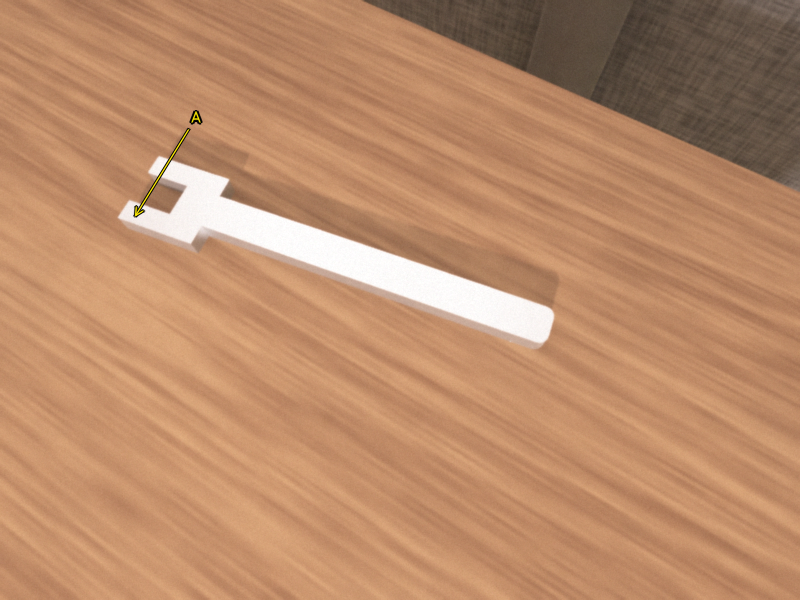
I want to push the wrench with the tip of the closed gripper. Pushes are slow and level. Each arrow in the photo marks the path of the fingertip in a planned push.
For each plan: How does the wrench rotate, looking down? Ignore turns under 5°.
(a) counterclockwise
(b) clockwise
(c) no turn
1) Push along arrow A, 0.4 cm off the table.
a
